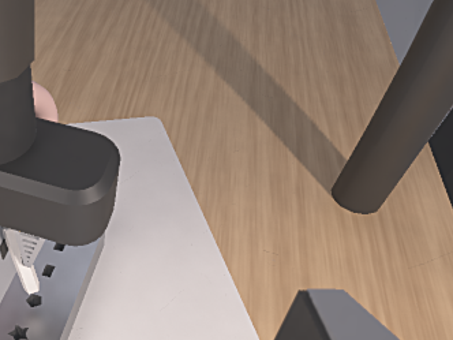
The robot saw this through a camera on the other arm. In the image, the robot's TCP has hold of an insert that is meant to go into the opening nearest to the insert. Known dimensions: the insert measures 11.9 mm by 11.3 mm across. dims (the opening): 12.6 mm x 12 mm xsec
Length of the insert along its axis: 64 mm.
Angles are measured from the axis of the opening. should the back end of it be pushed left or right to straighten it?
right
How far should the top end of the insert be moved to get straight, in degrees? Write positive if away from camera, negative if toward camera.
-5°
